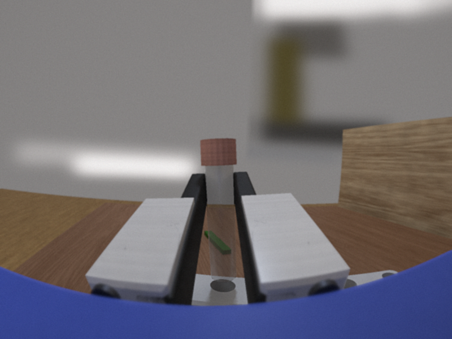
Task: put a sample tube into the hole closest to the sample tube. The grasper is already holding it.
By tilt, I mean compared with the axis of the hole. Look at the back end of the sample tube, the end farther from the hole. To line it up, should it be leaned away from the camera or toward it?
Away
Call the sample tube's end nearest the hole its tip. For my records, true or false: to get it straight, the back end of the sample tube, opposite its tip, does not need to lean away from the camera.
False
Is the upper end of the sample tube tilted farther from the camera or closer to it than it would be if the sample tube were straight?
closer
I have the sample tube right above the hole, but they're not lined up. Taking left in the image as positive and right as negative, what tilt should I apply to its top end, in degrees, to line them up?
-6°
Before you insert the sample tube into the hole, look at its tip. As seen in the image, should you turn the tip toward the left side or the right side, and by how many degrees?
The left side, 6 degrees
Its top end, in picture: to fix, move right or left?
right
